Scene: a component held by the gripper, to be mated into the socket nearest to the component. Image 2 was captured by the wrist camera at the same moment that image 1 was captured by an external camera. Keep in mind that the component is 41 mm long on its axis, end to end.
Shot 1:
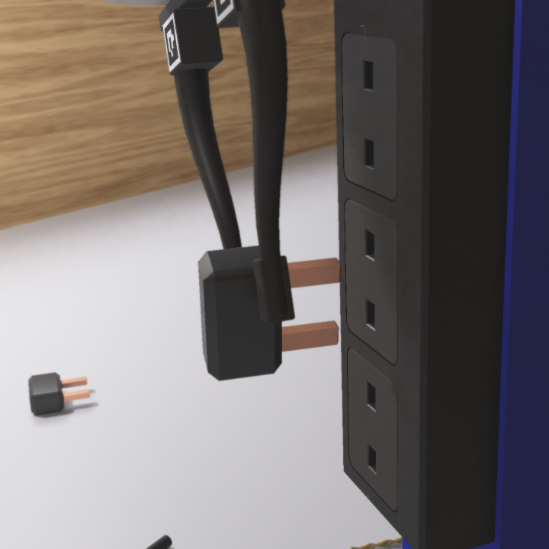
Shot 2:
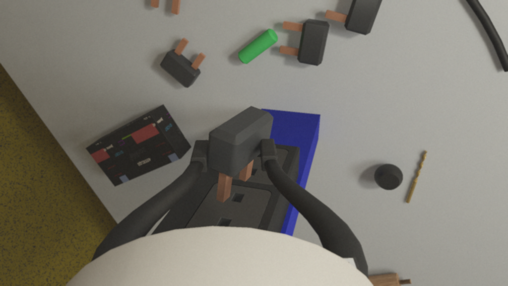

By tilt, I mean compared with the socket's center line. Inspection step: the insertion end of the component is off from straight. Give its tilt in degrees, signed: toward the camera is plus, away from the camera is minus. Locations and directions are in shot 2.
-2.6°

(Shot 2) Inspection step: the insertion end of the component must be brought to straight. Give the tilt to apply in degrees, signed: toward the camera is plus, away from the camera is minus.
2.6°

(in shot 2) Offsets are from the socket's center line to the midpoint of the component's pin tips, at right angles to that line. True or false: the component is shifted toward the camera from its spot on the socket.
False

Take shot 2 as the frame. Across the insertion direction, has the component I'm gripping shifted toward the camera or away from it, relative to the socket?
It has shifted away from the camera.

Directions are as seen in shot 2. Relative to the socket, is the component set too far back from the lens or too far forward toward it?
Too far back from the lens, 5 mm.

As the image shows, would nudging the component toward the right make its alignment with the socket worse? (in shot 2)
Yes

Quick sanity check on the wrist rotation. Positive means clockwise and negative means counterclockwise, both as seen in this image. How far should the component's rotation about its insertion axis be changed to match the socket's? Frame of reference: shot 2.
-12.4°

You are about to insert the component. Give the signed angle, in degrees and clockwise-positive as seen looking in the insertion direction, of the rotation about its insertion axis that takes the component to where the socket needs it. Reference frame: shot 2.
-12.4°

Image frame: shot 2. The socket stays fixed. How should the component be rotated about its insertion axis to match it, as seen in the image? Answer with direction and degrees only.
counterclockwise 12.4 degrees

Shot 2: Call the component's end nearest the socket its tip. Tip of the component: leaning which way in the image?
Left

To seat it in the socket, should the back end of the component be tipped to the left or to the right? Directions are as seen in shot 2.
left

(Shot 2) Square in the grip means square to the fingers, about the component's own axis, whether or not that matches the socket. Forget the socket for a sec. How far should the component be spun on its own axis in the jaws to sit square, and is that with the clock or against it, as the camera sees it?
29.8 degrees against the clock
